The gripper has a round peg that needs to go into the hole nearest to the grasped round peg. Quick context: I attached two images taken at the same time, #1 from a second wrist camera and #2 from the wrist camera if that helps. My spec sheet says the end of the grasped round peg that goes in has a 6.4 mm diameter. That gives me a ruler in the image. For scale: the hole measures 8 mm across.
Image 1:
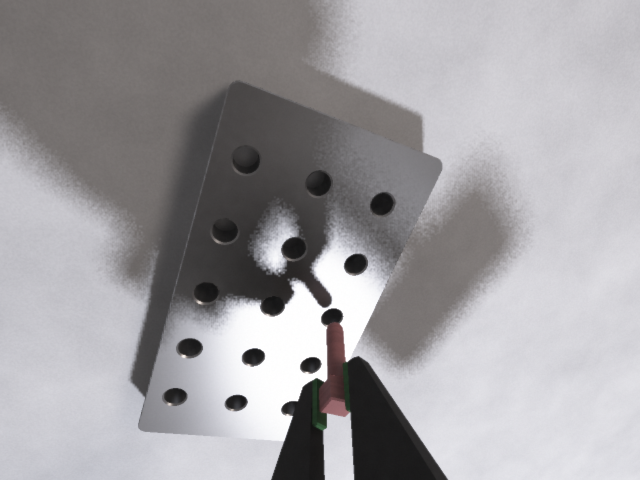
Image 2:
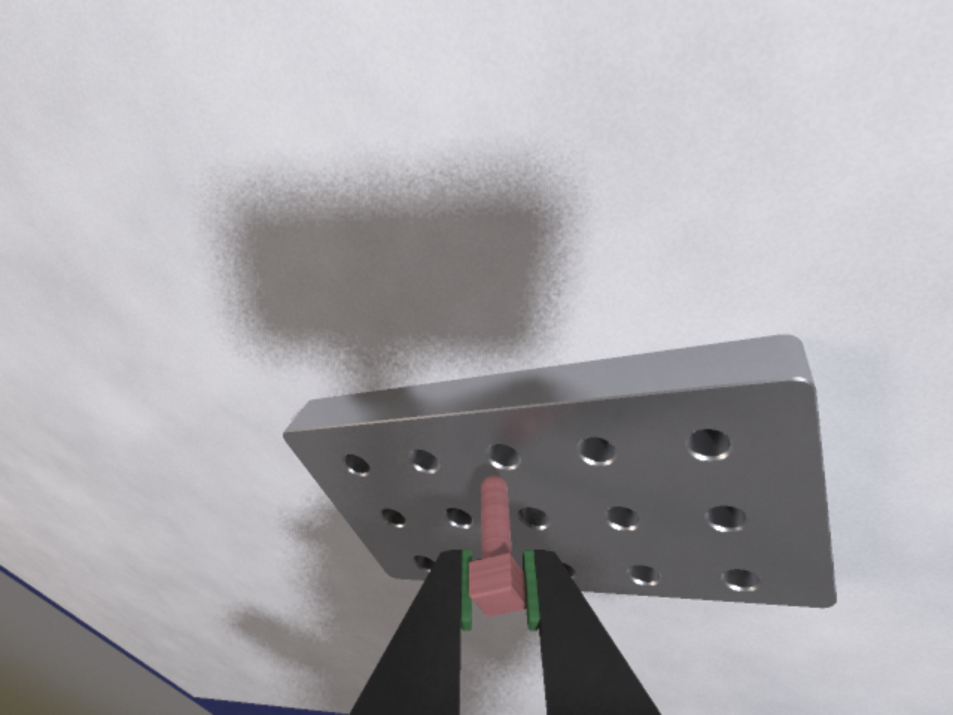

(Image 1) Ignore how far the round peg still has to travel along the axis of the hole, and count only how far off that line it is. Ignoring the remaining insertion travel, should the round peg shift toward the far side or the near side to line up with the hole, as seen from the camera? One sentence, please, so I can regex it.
It should shift toward the far side.
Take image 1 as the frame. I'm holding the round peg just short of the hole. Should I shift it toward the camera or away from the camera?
I should shift it away from the camera.
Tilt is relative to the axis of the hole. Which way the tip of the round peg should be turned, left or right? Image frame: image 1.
It should be turned to the left.
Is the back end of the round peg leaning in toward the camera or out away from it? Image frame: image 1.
away
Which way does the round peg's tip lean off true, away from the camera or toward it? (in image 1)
Toward
